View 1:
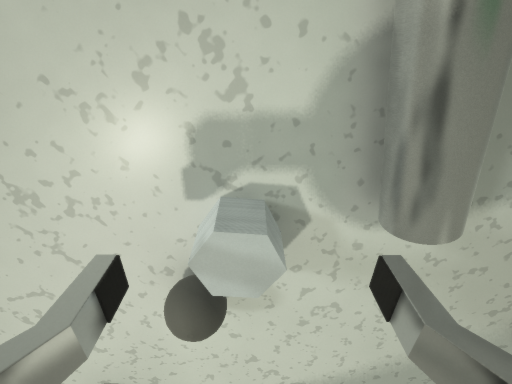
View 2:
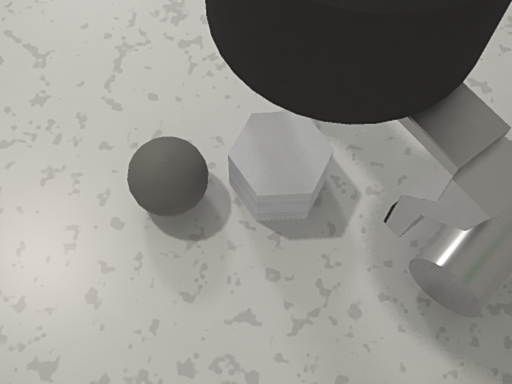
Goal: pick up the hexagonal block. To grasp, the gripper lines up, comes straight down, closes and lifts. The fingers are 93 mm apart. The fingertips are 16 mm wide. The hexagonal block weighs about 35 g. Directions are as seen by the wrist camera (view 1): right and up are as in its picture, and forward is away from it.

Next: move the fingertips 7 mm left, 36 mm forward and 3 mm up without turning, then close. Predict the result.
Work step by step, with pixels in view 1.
Open fingertips: (146, 243) and (327, 244)
Their height above the table: 12 mm
Way in: clear.
The fingers overlap it by 17 mm from their tips.
Width at the pads: 44 mm
Once gripped, the pads press on it head-on.
Weight: about 35 g
Center of mass: (239, 246), 1 mm horizontally from the middle of where it's gripped
The pads can hold that.
Answer: It's held firmly, and lifts cleanly.

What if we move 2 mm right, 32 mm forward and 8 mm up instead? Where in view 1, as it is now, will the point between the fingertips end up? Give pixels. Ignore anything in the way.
(256, 235)

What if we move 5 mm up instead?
(250, 257)
